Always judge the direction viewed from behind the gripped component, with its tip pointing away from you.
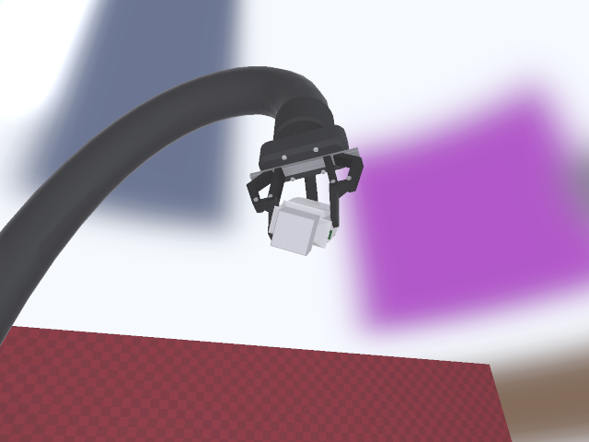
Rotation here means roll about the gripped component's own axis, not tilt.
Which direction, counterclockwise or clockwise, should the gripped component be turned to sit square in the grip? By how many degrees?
Clockwise, 28 degrees
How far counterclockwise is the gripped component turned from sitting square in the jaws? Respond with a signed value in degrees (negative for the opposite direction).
28
